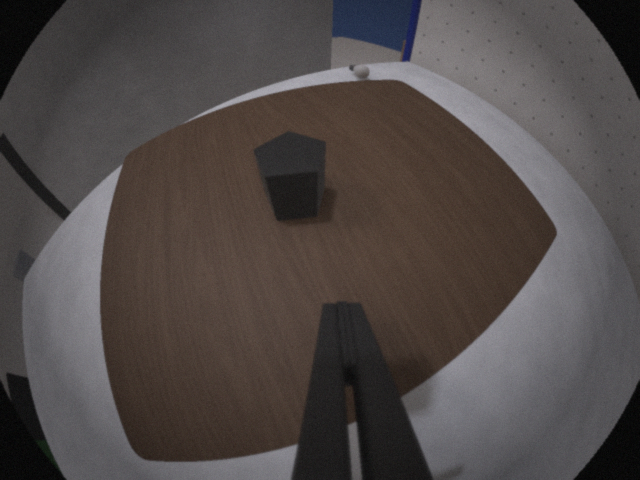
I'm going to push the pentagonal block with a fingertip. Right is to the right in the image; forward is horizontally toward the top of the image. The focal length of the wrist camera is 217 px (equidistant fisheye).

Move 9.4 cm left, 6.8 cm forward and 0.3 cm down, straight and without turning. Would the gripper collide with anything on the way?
No.

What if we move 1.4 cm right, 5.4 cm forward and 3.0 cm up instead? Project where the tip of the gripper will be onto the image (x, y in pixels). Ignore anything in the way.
(371, 177)

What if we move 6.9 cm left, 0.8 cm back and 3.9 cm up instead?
(147, 302)

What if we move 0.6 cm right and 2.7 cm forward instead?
(350, 259)
